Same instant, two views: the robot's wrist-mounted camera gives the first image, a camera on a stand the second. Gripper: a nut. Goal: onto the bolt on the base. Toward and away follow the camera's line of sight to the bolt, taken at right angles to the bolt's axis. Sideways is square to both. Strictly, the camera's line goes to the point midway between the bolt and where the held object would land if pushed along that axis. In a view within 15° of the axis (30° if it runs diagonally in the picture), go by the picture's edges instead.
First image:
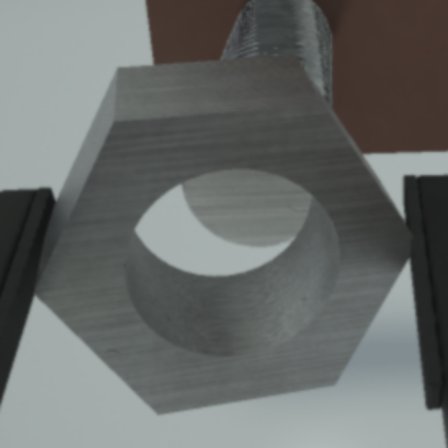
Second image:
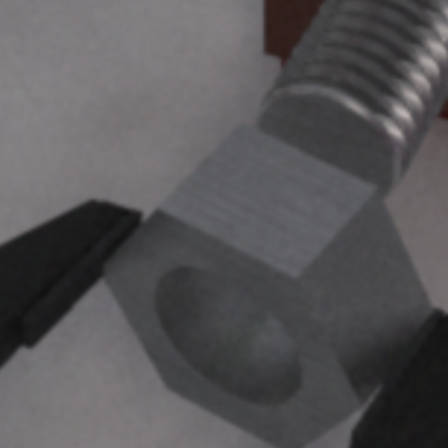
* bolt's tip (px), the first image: (256, 183)
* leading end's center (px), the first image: (221, 196)
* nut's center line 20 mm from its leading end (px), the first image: (235, 265)
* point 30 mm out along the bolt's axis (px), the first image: (239, 280)
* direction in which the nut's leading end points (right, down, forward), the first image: [-0.28, -0.41, 0.87]
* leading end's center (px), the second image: (307, 249)
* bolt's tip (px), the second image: (325, 152)
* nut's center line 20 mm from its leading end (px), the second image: (229, 336)
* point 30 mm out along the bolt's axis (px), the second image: (244, 292)
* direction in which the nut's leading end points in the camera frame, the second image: [0.51, -0.67, 0.54]
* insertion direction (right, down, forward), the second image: [0.35, -0.74, 0.57]
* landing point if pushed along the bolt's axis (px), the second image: (345, 182)
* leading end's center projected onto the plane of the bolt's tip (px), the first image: (232, 155)
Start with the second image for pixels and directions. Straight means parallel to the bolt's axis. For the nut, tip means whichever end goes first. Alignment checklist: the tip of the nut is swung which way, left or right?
right
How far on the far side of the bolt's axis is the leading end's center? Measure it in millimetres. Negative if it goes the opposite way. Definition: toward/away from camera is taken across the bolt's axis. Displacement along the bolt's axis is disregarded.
3.4
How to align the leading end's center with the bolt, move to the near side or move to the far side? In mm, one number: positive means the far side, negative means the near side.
-3.4
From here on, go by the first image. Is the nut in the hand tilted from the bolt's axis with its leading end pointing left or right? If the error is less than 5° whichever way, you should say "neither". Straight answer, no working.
left
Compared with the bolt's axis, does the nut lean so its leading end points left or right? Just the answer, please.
left
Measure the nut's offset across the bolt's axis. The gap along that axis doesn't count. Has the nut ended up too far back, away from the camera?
No
